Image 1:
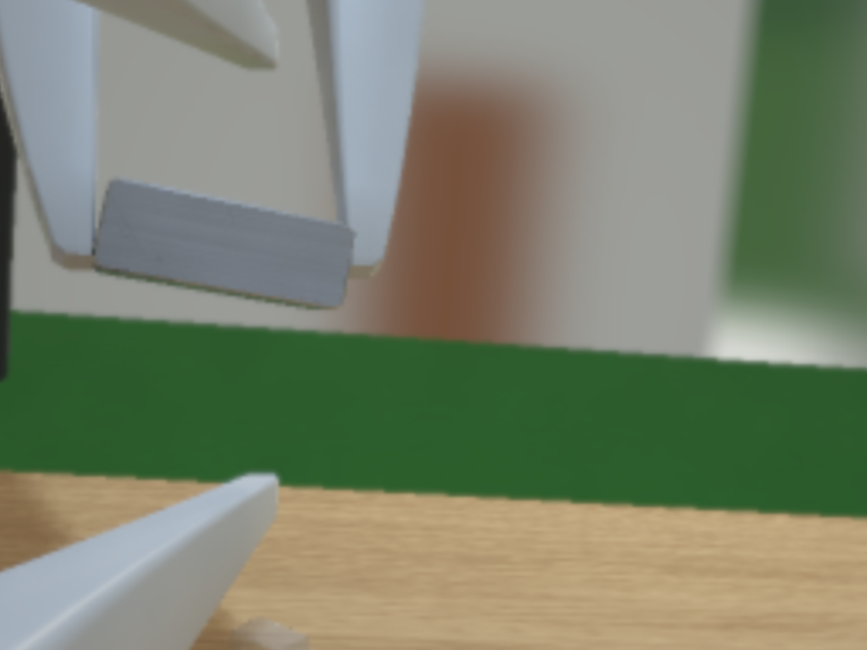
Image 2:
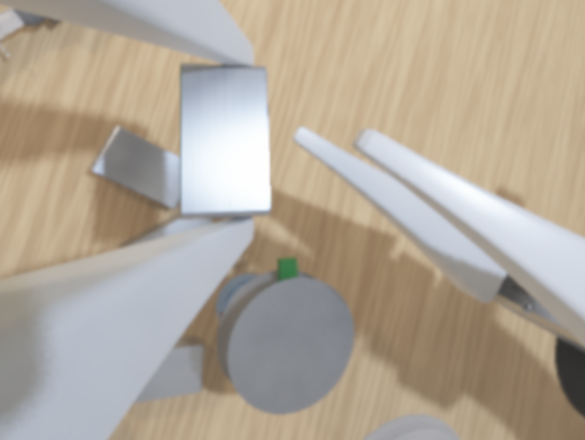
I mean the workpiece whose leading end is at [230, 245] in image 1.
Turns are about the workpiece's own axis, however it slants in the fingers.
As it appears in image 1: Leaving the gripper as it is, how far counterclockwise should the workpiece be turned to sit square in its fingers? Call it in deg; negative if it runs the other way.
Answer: 8
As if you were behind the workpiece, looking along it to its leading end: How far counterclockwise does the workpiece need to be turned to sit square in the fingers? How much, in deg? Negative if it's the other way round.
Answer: -8
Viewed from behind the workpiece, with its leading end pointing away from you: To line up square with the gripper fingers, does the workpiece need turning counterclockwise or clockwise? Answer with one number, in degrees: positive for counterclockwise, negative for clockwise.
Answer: -8
